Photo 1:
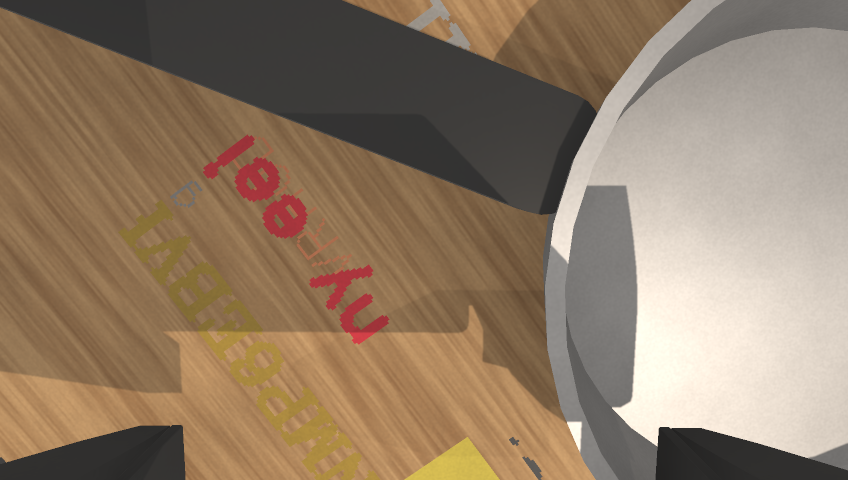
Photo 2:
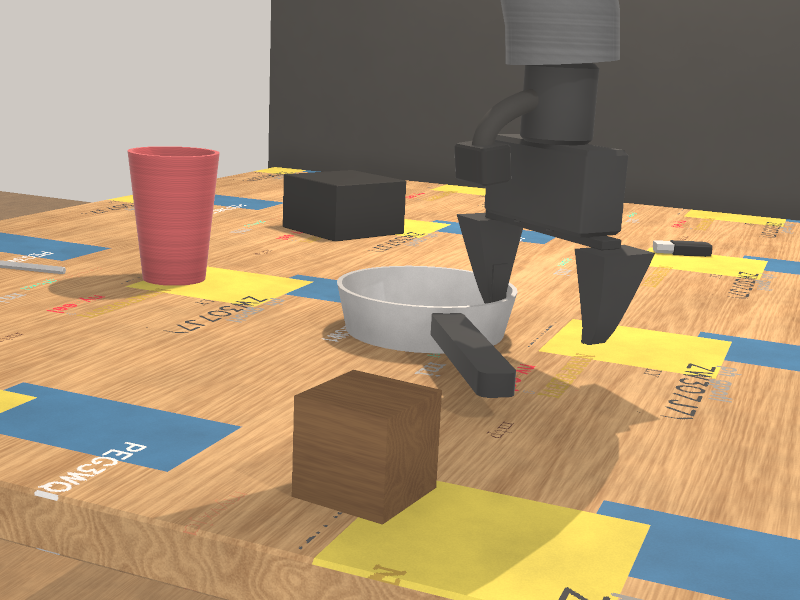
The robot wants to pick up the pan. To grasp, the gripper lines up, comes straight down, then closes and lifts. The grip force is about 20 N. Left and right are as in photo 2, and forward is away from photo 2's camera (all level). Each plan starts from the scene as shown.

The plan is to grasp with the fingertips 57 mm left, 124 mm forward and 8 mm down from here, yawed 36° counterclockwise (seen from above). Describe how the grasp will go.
A finger catches its edge, and pushes it aside.

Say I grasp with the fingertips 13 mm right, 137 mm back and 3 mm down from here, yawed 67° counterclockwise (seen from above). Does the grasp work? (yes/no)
no

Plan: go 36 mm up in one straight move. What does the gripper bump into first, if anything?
Nothing

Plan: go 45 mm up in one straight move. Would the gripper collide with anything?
No.

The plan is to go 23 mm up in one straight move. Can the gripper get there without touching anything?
Yes
